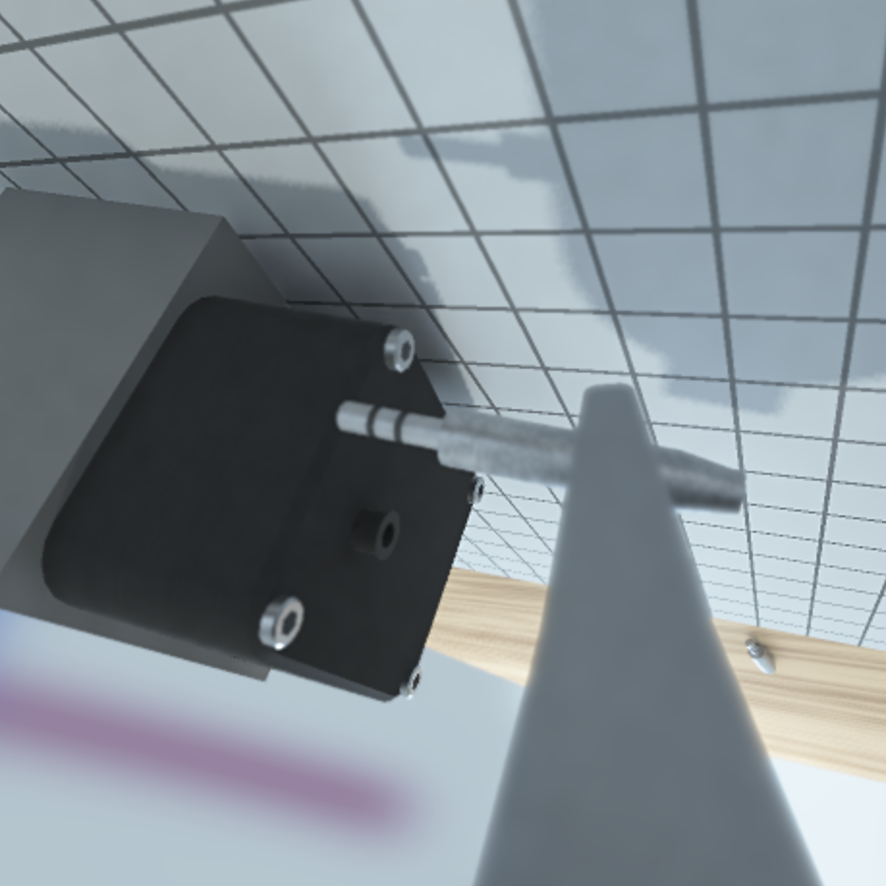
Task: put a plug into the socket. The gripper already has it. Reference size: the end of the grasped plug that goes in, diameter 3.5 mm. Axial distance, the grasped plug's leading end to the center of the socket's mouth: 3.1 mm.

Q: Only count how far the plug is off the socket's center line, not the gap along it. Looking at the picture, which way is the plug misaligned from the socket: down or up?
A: Up
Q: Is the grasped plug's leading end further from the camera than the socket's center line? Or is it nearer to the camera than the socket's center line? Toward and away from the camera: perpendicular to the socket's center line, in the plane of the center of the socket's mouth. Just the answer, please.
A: Nearer
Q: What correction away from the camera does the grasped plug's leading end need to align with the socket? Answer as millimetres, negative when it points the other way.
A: +28
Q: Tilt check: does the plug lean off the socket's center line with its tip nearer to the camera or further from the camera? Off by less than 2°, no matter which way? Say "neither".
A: neither
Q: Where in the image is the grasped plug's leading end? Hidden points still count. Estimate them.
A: (342, 414)
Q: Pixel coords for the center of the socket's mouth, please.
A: (388, 535)
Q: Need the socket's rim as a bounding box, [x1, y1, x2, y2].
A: [381, 522, 394, 548]
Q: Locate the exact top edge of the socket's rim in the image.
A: (391, 522)
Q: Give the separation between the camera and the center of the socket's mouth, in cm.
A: 11.2 cm
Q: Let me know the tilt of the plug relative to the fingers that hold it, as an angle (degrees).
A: 73°
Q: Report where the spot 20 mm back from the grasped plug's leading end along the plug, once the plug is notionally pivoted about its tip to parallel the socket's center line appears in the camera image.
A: (498, 446)
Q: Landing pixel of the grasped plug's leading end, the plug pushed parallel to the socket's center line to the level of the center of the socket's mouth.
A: (319, 410)
